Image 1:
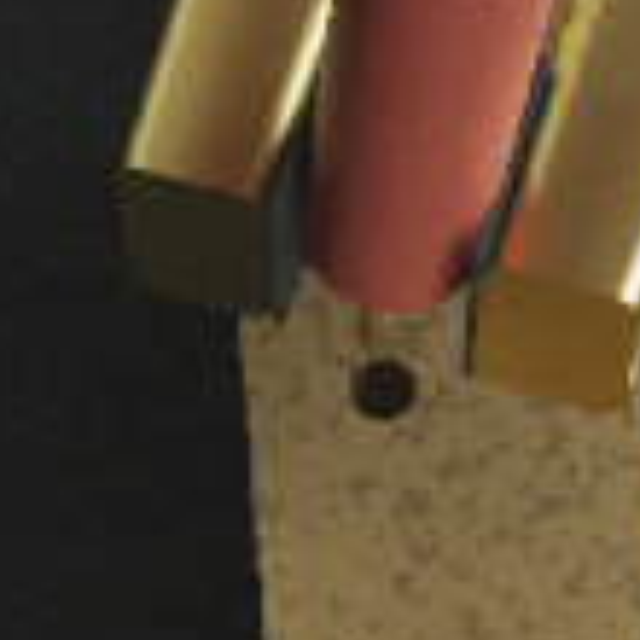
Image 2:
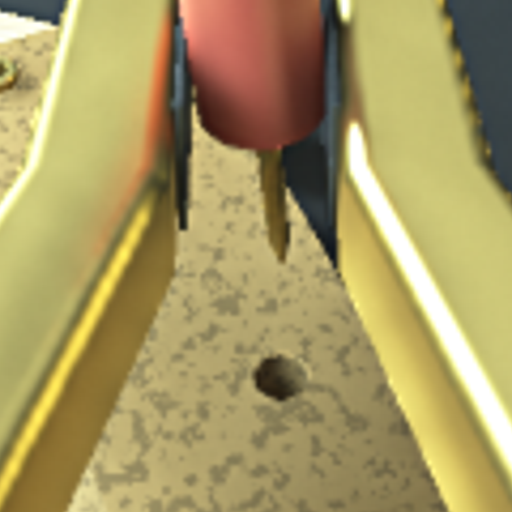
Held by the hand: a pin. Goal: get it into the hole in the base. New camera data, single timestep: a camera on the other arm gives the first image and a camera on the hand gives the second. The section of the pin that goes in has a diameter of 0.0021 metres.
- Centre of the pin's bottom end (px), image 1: (368, 350)

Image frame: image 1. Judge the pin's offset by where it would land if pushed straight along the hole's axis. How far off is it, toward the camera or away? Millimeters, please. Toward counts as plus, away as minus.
+3.2 mm
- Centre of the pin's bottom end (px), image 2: (282, 264)
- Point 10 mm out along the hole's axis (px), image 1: (383, 318)
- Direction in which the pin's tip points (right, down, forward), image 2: [0.10, 0.85, 0.52]
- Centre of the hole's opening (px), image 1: (381, 388)
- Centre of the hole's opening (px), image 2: (281, 375)
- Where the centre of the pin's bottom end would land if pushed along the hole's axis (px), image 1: (366, 428)
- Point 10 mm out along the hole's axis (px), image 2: (282, 304)
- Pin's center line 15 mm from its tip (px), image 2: (266, 134)
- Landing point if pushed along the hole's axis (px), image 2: (281, 345)

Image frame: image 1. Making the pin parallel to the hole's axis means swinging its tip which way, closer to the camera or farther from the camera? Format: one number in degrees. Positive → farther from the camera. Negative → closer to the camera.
-6
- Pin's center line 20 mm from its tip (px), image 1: (395, 217)

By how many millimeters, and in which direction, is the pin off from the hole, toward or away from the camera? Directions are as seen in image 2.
3.3 mm away from the camera

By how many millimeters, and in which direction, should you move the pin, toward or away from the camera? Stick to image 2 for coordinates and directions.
3.3 mm toward the camera
